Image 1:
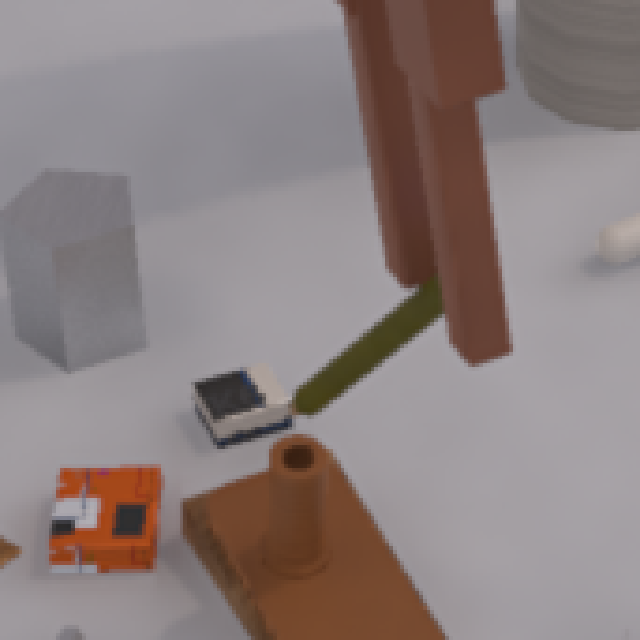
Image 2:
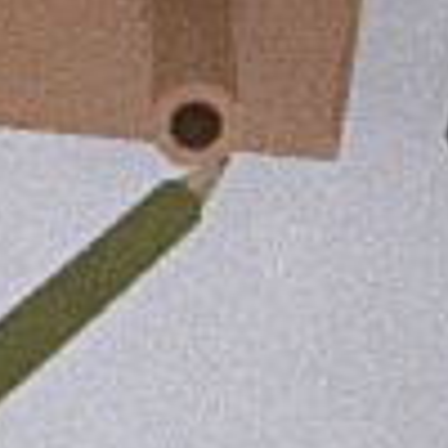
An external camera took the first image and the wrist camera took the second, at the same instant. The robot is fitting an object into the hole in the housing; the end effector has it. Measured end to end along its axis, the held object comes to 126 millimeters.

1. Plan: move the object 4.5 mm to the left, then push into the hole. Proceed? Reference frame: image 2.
No. Swing the object's back end 31° to the right, pivoting on its leading end. Then make that move, and slide it straight in.
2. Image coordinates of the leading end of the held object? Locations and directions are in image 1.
(289, 416)
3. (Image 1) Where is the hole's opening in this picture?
(298, 456)
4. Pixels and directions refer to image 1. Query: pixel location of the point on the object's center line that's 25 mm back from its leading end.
(323, 388)
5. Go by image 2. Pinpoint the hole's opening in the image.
(196, 126)
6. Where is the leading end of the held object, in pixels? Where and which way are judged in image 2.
(228, 159)
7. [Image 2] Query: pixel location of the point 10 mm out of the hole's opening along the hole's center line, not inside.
(197, 157)
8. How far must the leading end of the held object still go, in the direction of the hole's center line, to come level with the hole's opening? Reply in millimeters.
10.5 mm
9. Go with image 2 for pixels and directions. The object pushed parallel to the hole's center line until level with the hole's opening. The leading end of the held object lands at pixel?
(225, 126)
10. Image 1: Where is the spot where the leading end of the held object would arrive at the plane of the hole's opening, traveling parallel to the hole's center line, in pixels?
(288, 444)
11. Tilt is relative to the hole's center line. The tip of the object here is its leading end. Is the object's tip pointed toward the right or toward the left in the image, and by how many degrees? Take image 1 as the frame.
Toward the left, 18°
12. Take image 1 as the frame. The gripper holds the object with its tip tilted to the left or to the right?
The tip is tilted to the left.
